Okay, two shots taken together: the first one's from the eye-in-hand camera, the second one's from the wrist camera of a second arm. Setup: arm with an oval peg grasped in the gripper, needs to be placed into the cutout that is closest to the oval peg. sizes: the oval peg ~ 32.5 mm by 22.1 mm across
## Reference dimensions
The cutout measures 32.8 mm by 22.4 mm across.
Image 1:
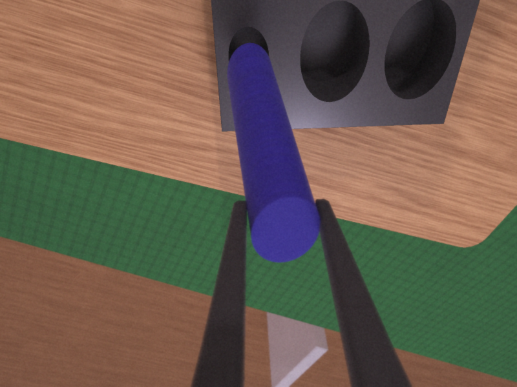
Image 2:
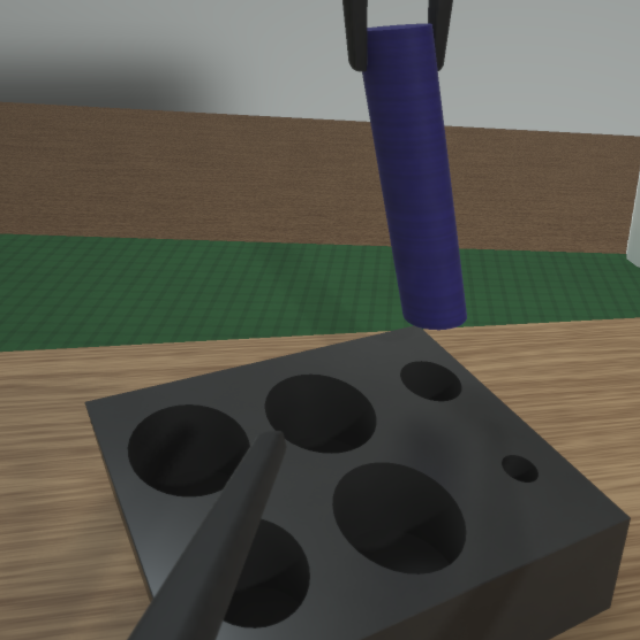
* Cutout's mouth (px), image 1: (248, 57)
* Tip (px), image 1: (249, 75)
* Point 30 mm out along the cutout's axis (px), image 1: (249, 78)
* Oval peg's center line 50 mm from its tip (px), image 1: (264, 138)
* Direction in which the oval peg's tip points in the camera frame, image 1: [-0.13, -0.71, 0.69]
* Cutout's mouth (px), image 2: (430, 380)
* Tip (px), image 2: (434, 314)
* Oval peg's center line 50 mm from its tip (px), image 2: (415, 182)
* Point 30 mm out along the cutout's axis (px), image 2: (431, 315)
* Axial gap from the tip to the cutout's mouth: 31.3 mm
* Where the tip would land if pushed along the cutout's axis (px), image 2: (433, 383)
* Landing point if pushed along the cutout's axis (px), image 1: (248, 53)
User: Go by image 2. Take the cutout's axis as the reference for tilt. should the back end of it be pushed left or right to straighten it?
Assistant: right
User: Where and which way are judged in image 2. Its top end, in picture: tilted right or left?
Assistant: left
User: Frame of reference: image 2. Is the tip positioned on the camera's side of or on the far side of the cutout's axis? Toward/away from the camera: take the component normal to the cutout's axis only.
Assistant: Camera's side
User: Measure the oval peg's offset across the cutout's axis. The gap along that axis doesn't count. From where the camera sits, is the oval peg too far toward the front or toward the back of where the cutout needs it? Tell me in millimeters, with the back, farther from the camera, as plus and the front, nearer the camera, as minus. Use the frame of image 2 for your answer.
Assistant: -1.9 mm
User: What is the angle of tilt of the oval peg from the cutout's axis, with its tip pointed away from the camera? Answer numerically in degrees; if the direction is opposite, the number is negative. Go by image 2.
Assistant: -5
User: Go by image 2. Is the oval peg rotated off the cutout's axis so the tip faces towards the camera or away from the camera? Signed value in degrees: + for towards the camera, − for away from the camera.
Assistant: 5
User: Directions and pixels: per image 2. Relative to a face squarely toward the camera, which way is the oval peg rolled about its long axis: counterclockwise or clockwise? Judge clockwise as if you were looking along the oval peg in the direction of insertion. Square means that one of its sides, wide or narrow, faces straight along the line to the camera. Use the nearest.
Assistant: Counterclockwise
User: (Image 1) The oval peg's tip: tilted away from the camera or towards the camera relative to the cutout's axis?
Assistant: Towards
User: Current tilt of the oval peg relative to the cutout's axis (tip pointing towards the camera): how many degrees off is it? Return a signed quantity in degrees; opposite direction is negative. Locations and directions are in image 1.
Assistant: 8
